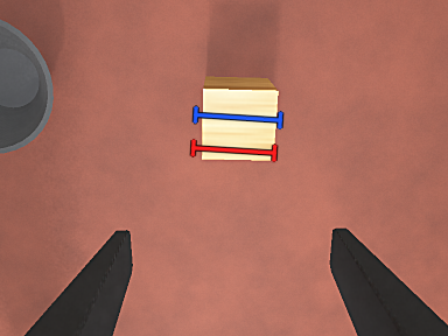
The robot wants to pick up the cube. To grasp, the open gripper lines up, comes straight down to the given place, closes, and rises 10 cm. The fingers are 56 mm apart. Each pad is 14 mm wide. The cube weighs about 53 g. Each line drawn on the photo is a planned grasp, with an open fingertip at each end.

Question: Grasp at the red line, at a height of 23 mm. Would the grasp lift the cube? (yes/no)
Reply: yes
